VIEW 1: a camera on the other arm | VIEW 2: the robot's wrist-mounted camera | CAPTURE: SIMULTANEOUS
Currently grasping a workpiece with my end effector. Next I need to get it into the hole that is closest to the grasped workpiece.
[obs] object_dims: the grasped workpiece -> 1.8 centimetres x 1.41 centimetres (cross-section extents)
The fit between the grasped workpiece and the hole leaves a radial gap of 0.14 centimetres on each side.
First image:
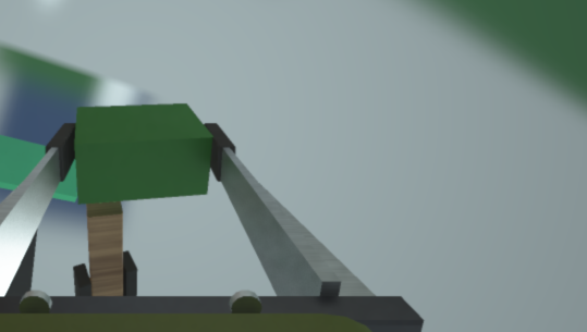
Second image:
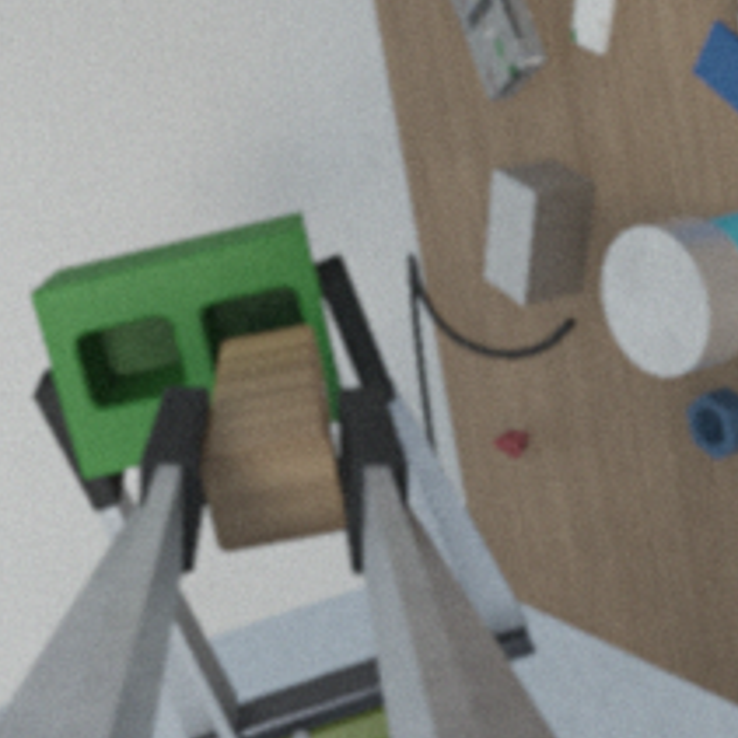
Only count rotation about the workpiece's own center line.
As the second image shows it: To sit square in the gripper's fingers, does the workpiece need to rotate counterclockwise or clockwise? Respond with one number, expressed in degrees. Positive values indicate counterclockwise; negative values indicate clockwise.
-11.8
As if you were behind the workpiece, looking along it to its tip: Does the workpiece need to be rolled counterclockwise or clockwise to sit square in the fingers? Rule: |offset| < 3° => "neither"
clockwise
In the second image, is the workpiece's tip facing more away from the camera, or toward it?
away
